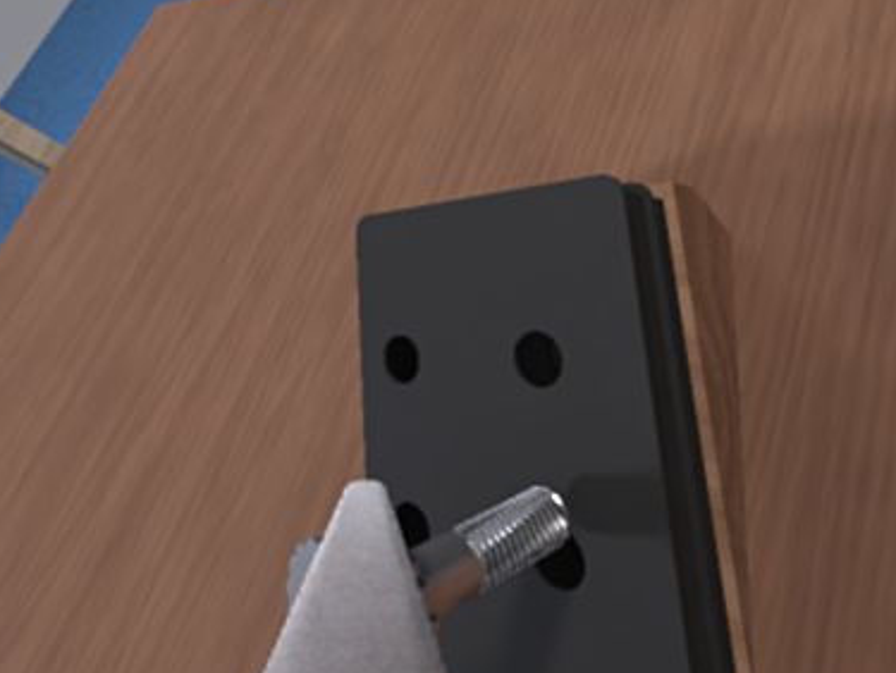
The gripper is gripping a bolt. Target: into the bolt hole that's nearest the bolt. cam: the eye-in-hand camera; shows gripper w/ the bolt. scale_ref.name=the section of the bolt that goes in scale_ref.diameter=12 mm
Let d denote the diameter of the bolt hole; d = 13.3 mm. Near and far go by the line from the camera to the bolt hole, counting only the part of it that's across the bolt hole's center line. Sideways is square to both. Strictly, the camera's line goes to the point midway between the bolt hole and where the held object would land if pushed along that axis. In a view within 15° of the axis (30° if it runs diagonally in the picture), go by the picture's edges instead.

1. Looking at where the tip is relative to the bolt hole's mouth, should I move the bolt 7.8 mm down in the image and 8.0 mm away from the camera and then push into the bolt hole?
No. Tilt the bolt's back end 13° towards the camera, pivoting on its tip. Then make that move, and slide it straight in.
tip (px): (548, 515)
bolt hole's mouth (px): (557, 558)
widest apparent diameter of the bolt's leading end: 61 px
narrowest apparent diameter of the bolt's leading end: 37 px
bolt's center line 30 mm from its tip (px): (449, 569)
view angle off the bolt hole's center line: 34°
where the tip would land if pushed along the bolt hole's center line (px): (565, 507)
